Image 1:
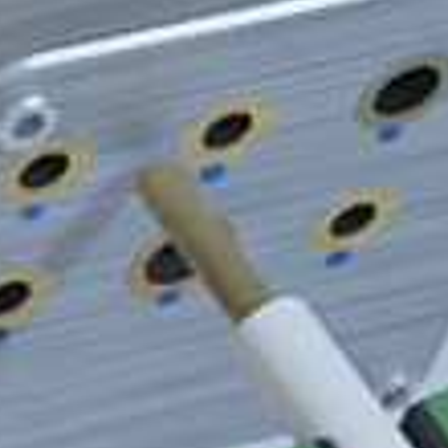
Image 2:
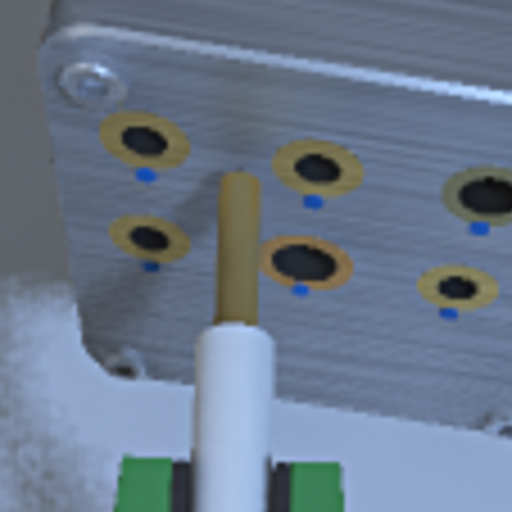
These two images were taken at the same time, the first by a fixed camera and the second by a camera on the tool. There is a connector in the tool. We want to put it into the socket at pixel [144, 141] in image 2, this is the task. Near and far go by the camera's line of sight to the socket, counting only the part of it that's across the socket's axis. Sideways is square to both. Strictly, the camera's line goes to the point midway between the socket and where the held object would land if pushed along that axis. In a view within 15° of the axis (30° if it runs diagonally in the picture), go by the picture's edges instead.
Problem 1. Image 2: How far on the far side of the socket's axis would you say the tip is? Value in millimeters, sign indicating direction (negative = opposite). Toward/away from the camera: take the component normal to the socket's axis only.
0.3
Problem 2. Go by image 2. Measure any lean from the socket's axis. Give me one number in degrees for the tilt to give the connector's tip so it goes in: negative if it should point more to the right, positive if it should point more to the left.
-7°
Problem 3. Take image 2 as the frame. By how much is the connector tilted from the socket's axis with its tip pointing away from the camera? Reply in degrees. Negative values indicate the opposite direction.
3
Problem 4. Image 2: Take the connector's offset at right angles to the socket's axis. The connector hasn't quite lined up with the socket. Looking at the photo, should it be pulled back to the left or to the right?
It should be pulled back to the left.
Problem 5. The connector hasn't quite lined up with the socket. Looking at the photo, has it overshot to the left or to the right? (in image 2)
It has overshot to the right.
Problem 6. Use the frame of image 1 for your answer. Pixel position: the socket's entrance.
(44, 170)
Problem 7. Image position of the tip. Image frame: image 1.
(152, 173)
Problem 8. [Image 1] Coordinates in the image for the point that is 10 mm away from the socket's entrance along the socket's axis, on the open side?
(90, 262)
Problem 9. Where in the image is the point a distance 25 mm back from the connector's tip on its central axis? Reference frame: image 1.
(312, 391)
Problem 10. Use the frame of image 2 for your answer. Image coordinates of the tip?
(240, 179)
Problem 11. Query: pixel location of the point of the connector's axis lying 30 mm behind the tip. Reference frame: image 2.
(231, 465)
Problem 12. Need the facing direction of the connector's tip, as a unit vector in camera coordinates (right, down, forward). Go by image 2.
[0.01, -0.92, 0.39]
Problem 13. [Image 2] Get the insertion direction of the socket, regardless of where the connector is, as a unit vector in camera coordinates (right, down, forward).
[0.14, -0.92, 0.37]
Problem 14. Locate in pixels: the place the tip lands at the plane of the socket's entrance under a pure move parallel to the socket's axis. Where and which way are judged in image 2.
(242, 166)
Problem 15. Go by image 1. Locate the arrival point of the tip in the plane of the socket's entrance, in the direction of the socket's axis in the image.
(144, 159)
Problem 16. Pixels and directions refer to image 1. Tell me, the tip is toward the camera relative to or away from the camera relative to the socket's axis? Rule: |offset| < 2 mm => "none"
away
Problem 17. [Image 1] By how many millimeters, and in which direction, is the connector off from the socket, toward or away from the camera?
5.7 mm away from the camera
